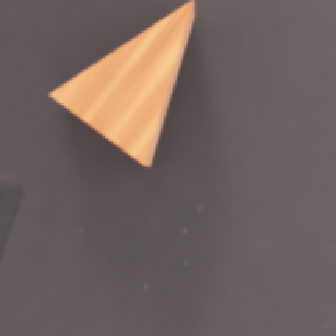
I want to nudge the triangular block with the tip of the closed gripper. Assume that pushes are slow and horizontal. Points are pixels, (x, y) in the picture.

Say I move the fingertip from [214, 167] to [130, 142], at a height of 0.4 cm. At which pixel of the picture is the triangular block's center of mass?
[133, 90]

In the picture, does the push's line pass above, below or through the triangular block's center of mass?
Below it

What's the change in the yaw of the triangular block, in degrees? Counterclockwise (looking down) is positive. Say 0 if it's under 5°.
-27
